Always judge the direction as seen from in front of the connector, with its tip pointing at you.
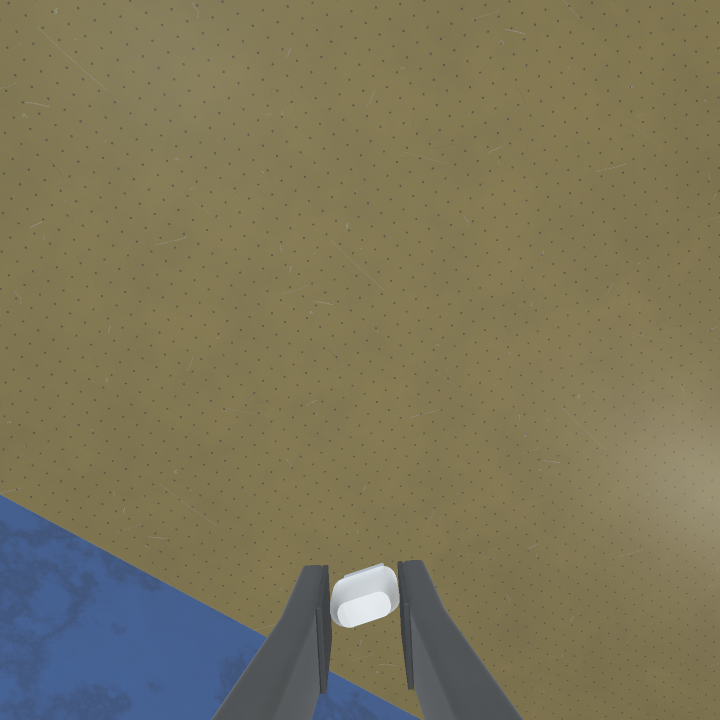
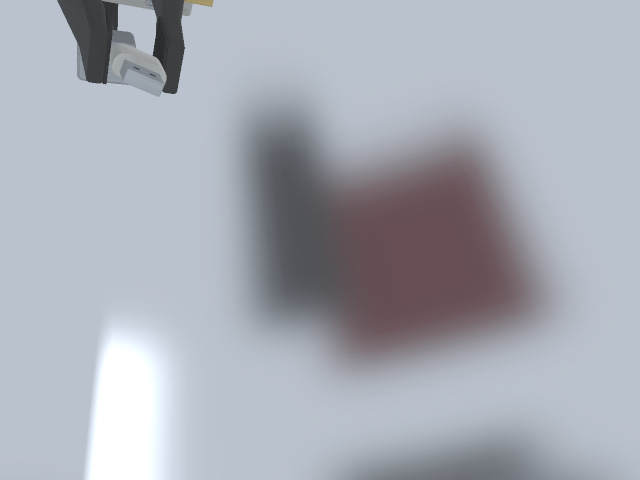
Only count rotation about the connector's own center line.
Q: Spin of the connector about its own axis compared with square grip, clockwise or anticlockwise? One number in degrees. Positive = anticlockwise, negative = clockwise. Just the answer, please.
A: -15.0
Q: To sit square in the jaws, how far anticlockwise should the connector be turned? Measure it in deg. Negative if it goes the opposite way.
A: 15.0
